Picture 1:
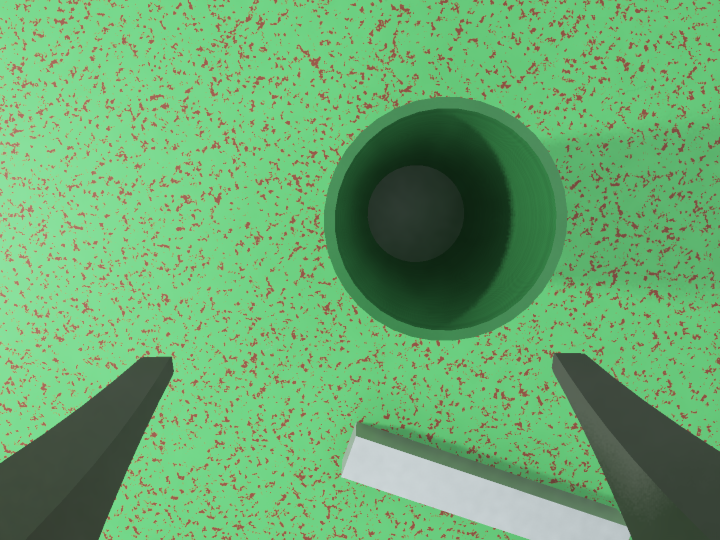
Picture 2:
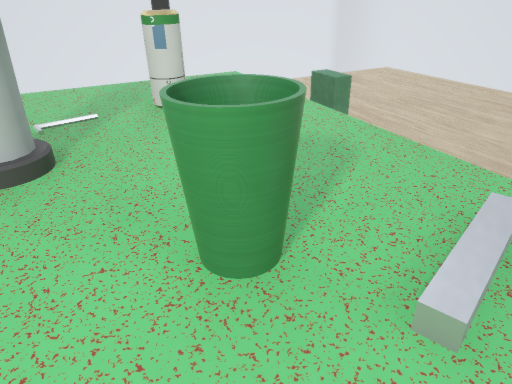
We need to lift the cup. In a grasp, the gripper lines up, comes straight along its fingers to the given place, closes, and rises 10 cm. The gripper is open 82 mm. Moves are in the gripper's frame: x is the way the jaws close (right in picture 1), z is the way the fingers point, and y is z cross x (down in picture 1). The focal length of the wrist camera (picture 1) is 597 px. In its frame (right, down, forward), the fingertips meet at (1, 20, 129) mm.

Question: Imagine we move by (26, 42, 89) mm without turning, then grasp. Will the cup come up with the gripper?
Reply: No.

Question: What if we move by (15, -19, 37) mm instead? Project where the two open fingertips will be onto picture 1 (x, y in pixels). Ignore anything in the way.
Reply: (263, 229) and (577, 226)

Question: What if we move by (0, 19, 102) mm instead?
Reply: (255, 271) and (467, 269)

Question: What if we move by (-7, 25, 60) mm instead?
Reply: (216, 336) and (468, 334)

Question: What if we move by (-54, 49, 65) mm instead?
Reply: (88, 391) and (324, 389)
